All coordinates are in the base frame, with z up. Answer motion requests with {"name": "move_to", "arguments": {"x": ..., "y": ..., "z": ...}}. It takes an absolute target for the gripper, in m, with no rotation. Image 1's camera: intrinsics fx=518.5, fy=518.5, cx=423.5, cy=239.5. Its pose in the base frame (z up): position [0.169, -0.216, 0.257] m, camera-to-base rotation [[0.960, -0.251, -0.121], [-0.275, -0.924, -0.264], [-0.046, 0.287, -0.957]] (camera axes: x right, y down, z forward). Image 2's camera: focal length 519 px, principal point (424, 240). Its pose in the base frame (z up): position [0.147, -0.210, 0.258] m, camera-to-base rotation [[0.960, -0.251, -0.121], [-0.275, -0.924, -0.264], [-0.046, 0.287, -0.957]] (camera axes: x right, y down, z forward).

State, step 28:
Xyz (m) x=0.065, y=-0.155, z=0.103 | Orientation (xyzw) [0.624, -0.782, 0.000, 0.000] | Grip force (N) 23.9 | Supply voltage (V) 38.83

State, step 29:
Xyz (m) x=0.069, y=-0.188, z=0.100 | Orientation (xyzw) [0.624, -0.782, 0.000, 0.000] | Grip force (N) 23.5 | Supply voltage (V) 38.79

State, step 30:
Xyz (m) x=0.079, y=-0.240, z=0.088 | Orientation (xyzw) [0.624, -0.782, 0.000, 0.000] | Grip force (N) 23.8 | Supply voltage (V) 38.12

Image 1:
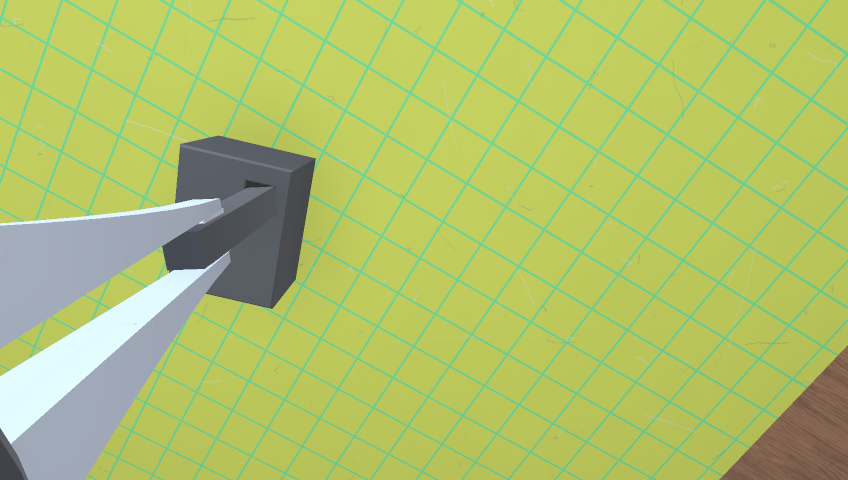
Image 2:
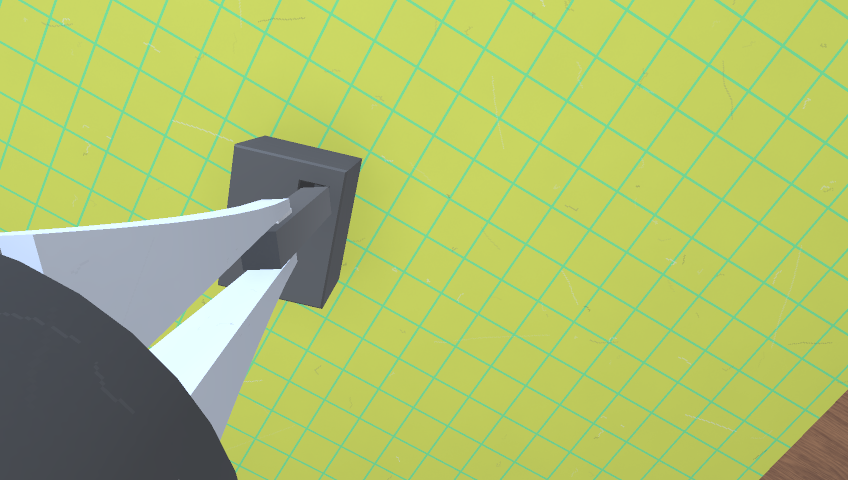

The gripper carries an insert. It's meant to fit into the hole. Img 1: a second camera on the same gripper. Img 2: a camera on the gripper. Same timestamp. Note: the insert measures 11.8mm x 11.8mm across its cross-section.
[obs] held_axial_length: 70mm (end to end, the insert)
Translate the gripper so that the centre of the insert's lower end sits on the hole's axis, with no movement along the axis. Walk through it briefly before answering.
Now at x=0.079, y=-0.240, z=0.088
Move by x=-0.002, y=0.001, z=0.000
x: 0.079 - 0.002 = 0.077
y: -0.240 + 0.001 = -0.239
z: 0.088 + 0.000 = 0.088
Answer: {"name": "move_to", "arguments": {"x": 0.077, "y": -0.239, "z": 0.088}}
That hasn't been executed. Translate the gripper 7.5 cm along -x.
{"name": "move_to", "arguments": {"x": 0.004, "y": -0.240, "z": 0.088}}
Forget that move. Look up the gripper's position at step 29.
x=0.069, y=-0.188, z=0.100
